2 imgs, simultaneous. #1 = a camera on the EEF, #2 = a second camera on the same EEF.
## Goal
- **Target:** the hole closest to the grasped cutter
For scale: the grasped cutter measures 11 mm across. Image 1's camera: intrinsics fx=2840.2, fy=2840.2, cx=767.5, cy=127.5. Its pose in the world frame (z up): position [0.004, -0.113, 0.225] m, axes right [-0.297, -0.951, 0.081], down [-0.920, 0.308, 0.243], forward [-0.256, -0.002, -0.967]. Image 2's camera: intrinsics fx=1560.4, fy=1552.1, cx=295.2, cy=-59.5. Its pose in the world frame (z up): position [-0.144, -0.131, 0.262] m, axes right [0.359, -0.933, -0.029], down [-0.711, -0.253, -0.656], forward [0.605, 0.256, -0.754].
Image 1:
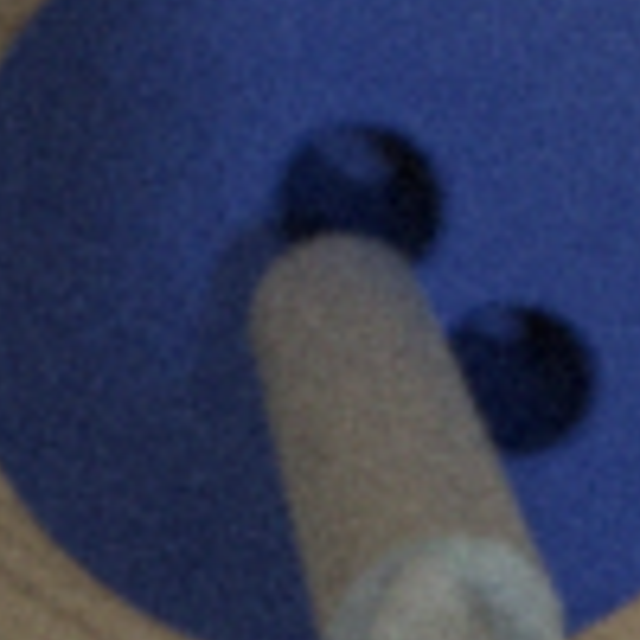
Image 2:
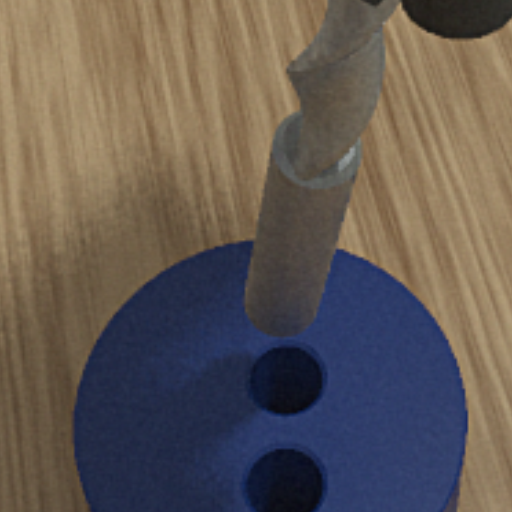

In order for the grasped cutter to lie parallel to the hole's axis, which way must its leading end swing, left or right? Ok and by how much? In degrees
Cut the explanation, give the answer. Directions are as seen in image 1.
9.2° right
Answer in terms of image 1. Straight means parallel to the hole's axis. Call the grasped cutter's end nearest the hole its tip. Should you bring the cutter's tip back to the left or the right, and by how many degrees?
The right, 9.2°
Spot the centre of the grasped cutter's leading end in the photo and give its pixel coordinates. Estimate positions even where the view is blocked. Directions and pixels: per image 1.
(337, 316)
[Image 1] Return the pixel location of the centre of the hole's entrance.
(359, 209)
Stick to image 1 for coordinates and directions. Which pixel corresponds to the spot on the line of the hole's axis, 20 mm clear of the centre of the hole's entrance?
(340, 293)
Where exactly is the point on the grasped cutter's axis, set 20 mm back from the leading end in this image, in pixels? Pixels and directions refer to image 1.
(373, 424)
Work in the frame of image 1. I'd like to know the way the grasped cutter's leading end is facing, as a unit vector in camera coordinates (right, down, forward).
[-0.24, -0.24, 0.94]
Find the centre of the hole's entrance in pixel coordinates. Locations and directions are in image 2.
(286, 377)
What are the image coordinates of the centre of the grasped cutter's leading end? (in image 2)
(280, 304)
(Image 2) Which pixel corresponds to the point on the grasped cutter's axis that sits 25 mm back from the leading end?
(297, 234)
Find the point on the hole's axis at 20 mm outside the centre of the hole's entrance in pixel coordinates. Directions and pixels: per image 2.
(281, 318)
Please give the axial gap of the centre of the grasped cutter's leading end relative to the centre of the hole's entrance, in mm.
24.5
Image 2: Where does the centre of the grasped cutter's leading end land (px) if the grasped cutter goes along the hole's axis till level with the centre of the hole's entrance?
(286, 377)
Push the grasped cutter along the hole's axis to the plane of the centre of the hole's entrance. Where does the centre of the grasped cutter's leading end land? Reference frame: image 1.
(359, 210)
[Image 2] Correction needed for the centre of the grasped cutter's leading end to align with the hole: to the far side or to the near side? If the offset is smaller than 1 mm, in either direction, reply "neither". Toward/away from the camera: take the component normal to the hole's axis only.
neither
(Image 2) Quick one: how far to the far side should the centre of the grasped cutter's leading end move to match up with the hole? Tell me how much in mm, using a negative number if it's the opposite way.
0.1
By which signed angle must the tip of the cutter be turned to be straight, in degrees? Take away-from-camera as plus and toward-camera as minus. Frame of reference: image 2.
-6.7°
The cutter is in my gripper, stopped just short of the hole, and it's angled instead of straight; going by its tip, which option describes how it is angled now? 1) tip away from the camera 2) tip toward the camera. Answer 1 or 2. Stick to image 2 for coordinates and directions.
1
